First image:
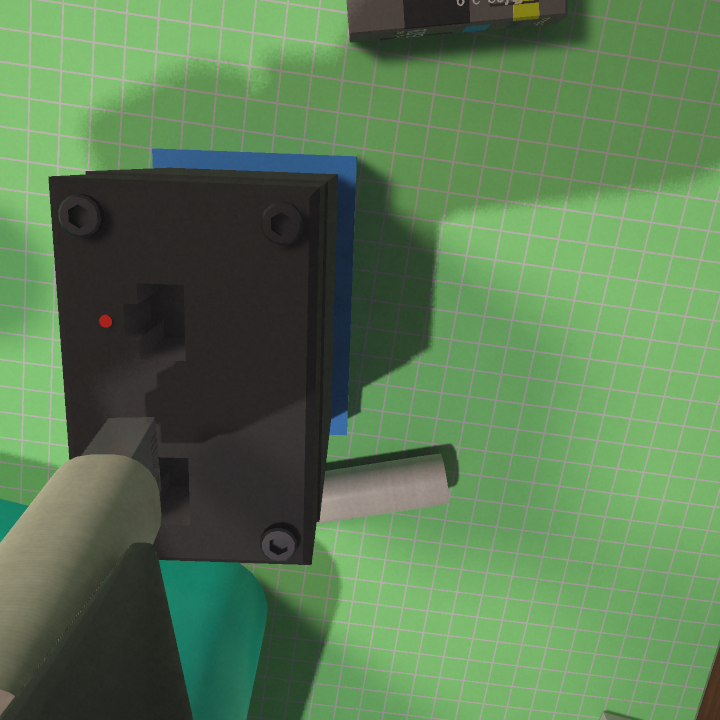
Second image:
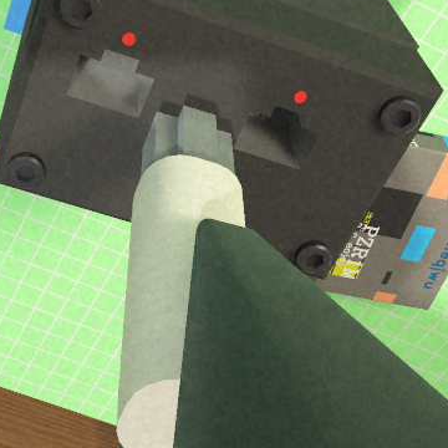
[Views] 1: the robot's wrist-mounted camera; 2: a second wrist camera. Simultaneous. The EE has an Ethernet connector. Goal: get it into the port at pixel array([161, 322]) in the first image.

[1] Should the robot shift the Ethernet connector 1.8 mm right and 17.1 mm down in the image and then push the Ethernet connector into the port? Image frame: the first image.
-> No. That move goes the wrong way. Tilt the Ethernet connector's tail end 3° left and 2° up in the image, pivoting on its leading end. Turn it 2° clockwise, as seen from its tail end. Move the Ethernet connector 1.8 mm right and 17.1 mm up in the image. Then guide it straight in.
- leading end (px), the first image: (135,453)
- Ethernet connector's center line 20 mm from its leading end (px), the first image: (96,522)
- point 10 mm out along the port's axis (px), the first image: (143,337)
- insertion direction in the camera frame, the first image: [0.00, -0.27, 0.96]
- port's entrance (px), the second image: (276,141)
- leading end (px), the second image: (186,140)
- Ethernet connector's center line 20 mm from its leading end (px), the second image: (187,219)
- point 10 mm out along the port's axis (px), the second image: (285,172)
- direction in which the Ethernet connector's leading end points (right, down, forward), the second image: [0.06, -0.61, 0.79]
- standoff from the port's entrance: 12.0 mm
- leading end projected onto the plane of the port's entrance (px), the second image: (182,103)
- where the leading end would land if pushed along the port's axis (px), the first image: (157,424)
